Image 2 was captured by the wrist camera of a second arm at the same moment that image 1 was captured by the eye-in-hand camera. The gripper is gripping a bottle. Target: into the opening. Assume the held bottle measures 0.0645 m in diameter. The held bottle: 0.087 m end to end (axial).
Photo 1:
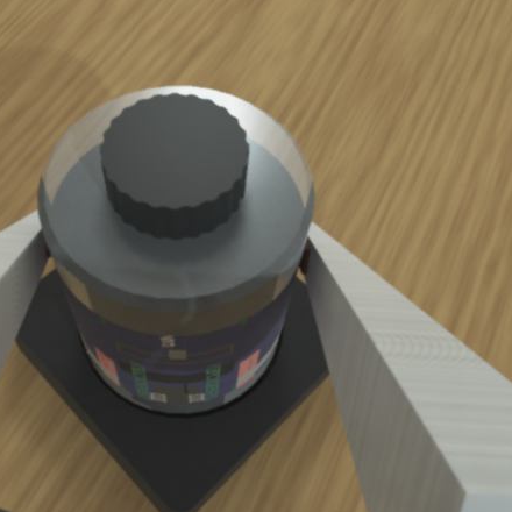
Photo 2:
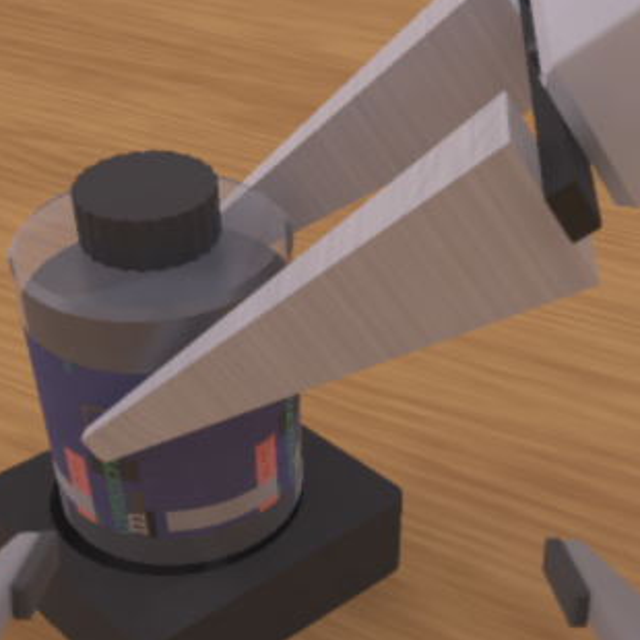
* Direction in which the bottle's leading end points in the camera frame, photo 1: [0.00, 0.54, 0.84]
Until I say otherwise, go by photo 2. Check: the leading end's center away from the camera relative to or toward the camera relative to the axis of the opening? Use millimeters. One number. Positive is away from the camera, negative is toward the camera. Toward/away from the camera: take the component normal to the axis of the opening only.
-0.5
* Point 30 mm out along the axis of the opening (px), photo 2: [166, 397]
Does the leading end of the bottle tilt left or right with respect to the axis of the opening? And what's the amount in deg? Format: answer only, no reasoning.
Right, 0.9 degrees
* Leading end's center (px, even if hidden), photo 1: [181, 318]
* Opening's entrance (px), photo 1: [181, 315]
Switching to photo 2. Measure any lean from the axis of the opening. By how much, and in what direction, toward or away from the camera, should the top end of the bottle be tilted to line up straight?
3.0° away from the camera
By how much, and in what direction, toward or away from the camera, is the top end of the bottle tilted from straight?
3.0° toward the camera
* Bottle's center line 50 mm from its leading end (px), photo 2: [162, 328]
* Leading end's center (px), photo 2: [183, 486]
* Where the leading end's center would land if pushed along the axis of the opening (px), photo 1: [181, 320]
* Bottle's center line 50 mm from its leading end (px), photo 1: [178, 238]
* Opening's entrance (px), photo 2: [177, 490]
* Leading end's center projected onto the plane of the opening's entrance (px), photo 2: [183, 491]
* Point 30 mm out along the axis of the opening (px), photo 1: [185, 272]
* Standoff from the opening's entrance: 1.8 mm
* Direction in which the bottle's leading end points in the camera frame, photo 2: [0.02, 0.70, 0.71]
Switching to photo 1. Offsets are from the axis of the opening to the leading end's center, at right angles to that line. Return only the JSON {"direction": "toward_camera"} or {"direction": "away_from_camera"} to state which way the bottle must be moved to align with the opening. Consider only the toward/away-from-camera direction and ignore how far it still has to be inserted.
{"direction": "away_from_camera"}
